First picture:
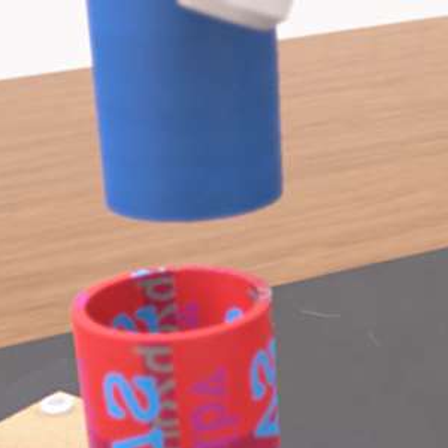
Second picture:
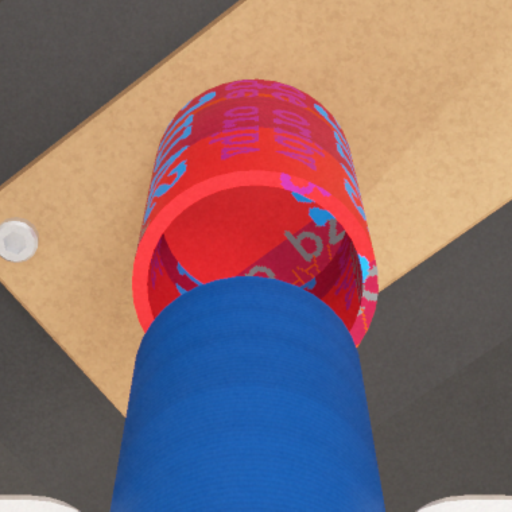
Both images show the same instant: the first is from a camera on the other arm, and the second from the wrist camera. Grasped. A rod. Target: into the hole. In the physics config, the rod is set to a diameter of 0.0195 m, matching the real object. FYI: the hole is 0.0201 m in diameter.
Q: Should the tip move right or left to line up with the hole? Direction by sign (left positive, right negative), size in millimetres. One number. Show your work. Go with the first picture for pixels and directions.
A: Tip at (194, 195), hole at (171, 299)
Gap along the axis ≈ 12.1 mm
Pushed straight in, it lands at (202, 297)
Its miss has a component of 30.5 px right
Scale that way ≈ 8.75 px/mm
Offset = 30.5 / 8.75 = 3.5 mm
=> +3.5
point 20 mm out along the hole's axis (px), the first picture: (156, 126)
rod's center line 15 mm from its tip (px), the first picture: (184, 56)
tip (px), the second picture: (247, 380)
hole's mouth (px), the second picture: (255, 286)
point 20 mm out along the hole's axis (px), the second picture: (256, 389)
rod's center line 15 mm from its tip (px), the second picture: (247, 476)
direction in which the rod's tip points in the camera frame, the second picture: [0.00, -0.34, 0.94]
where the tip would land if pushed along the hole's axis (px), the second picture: (247, 320)
